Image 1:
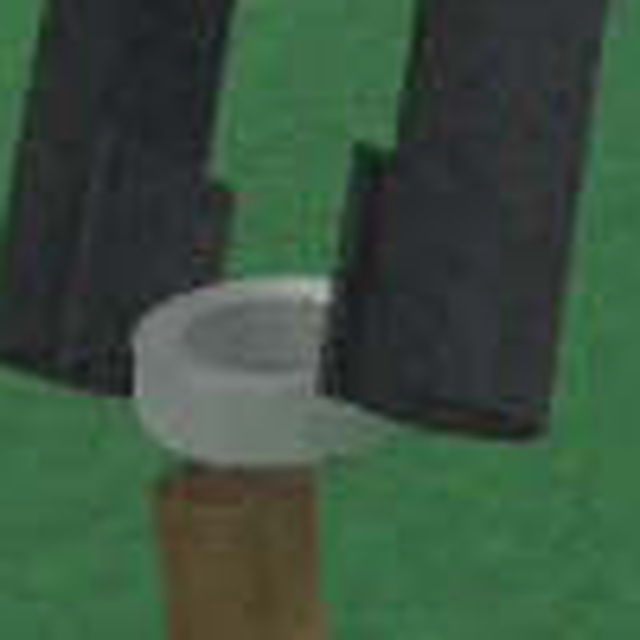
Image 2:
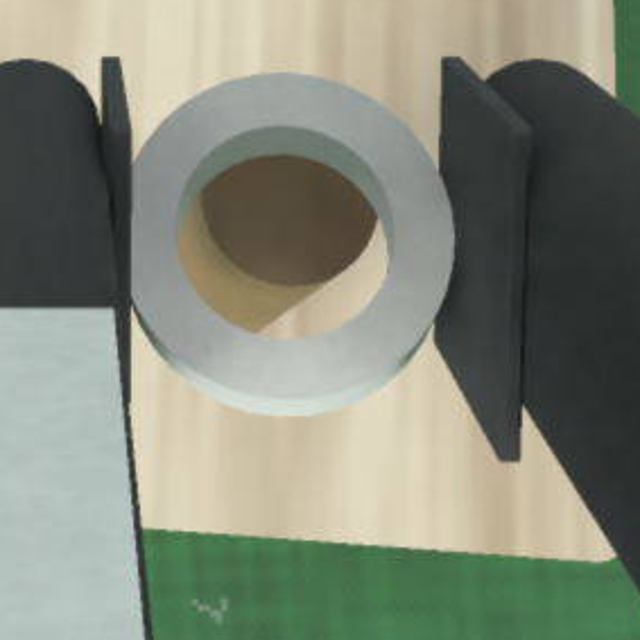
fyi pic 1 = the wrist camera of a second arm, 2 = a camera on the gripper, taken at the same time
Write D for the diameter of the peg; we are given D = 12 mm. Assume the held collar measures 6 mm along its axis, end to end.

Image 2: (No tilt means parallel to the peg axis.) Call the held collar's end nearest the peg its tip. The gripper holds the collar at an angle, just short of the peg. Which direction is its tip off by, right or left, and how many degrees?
Right, 5 degrees

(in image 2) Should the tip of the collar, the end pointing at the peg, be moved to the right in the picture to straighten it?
No

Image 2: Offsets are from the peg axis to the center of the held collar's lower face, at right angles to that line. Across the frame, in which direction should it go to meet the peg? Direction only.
right

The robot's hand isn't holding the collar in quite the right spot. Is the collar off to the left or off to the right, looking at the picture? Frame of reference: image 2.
It's off to the left.

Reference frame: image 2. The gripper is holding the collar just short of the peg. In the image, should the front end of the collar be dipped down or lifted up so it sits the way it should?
up

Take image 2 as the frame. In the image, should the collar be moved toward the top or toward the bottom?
Top
